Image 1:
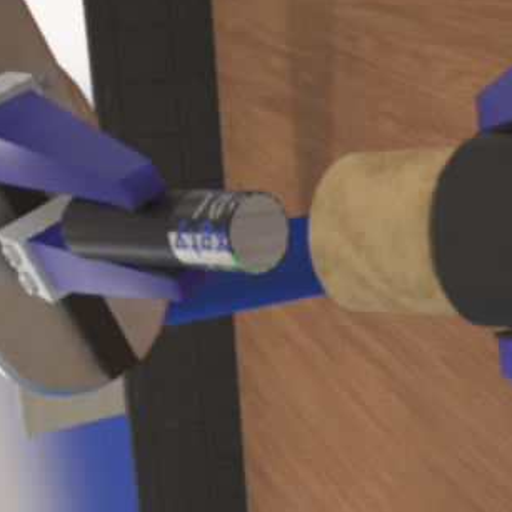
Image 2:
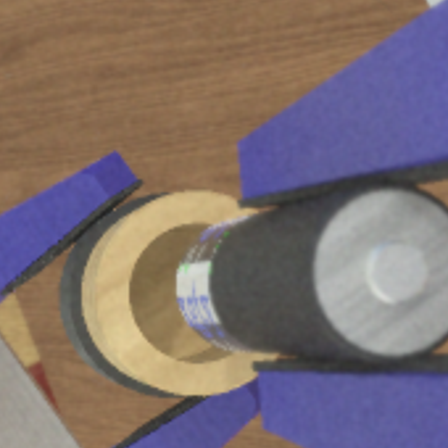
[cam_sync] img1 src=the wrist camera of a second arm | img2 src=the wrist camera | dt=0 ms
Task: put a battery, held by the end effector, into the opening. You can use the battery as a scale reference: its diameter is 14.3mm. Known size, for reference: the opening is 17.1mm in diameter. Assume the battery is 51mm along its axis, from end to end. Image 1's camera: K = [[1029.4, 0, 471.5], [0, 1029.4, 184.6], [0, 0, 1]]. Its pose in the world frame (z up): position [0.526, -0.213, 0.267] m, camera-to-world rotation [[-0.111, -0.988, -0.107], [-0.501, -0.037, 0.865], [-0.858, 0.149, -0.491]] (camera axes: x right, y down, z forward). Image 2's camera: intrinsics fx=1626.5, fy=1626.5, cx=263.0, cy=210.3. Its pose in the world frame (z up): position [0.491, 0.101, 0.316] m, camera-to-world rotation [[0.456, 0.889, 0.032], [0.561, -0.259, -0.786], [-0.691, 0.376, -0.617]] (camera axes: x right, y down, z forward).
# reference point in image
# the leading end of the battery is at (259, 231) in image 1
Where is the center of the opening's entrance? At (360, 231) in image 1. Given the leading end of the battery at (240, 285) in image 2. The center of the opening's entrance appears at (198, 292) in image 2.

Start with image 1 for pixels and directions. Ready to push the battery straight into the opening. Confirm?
Not yet. Tilt the battery's tail end 2° toward the bottom of the picture and 3° toward the viewer, pivoting on its leading end. Shift the battery 1.2 mm toward the viewer. Then push it straight in.
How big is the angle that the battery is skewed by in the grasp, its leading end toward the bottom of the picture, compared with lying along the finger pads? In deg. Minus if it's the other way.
0
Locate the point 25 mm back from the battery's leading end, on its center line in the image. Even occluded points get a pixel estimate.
(169, 227)
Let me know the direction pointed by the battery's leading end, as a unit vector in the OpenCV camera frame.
[0.80, 0.00, -0.60]
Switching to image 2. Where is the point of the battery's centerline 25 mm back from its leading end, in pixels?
(304, 279)
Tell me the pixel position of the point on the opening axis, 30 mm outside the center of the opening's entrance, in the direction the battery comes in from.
(241, 289)
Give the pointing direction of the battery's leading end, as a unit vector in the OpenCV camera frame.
[-0.25, 0.06, 0.96]
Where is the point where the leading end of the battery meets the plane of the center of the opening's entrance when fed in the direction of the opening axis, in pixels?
(207, 288)
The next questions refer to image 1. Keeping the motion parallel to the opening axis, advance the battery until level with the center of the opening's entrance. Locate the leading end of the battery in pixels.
(365, 230)
